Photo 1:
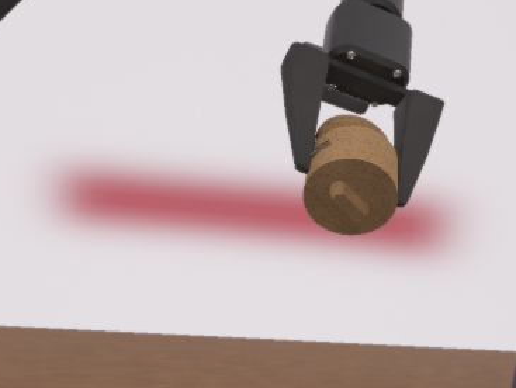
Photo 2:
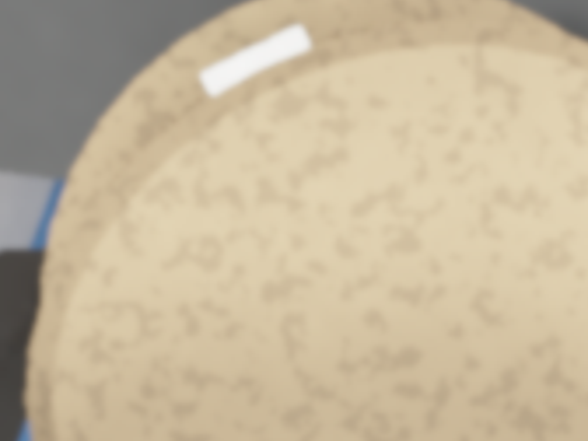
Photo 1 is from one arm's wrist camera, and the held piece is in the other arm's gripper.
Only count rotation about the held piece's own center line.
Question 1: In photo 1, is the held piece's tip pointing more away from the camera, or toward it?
Toward
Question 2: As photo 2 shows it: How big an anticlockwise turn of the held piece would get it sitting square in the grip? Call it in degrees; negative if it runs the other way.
-24
